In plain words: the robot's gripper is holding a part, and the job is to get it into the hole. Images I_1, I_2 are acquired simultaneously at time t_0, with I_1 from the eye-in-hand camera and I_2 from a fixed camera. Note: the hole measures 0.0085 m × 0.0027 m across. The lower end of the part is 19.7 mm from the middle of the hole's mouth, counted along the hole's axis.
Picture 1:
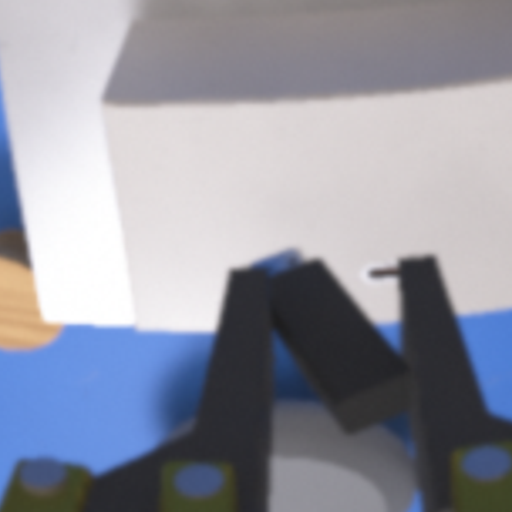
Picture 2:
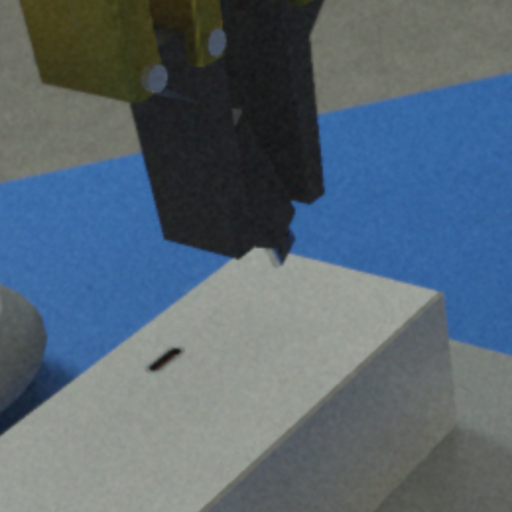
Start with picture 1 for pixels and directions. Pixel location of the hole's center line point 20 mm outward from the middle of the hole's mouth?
[402, 345]
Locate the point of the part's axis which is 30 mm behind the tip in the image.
[361, 380]
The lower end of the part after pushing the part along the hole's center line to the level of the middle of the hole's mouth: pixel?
[276, 190]
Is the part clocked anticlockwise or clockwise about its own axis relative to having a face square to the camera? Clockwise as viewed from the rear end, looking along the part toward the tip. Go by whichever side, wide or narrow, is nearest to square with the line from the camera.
Clockwise
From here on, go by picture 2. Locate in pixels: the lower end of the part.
[284, 251]
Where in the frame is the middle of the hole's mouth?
[165, 359]
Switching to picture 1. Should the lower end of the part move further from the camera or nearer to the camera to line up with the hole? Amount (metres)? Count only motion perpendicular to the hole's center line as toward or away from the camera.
Further, 0.020 m
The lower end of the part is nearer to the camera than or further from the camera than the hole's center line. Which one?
Nearer
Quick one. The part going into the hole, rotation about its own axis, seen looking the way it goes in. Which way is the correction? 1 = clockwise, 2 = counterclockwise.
1
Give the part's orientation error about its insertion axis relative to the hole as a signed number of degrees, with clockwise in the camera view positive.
-8°
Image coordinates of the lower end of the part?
[273, 259]
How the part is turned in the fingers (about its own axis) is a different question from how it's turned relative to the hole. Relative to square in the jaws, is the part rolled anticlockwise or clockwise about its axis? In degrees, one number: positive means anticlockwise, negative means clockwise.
8
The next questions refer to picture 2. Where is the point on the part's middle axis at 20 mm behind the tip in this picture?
[247, 184]
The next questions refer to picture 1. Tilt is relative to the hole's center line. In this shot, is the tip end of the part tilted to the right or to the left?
It's tilted to the left.
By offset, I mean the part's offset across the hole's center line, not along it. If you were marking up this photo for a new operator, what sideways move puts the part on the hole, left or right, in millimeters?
Right, 18 mm
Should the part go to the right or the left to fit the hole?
It should go to the right.
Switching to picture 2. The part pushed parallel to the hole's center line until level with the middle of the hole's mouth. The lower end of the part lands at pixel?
[298, 336]
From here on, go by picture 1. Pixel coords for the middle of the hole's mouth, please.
[392, 271]
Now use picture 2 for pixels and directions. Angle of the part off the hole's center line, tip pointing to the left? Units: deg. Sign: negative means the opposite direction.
-15
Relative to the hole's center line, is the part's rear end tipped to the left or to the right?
Left
